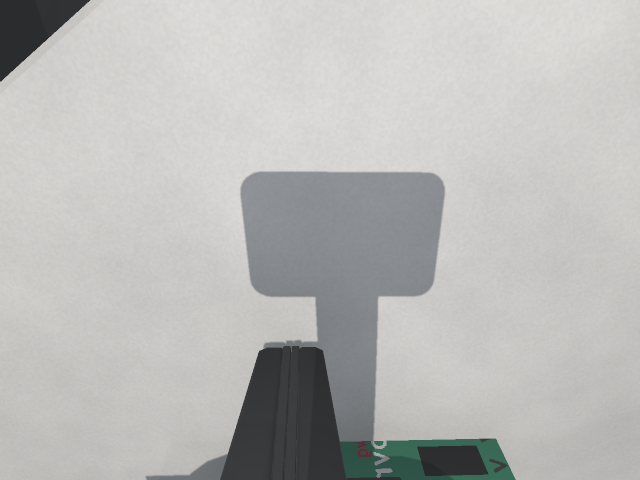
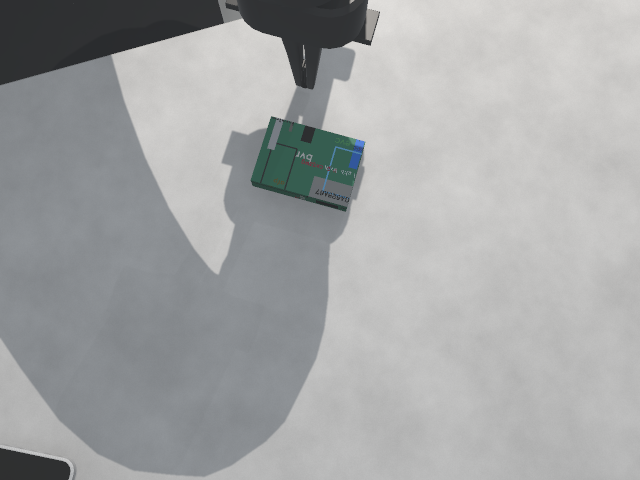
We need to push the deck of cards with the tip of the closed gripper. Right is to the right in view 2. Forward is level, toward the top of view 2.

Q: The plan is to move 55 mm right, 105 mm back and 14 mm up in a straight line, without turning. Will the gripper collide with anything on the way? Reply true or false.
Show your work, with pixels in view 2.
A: Path of the gripper's tip: (305, 84) to (370, 193)
Height above the table: 5 mm to 19 mm
After 54 mm, a finger hits the deck of cards at (331, 132).
Answer: true
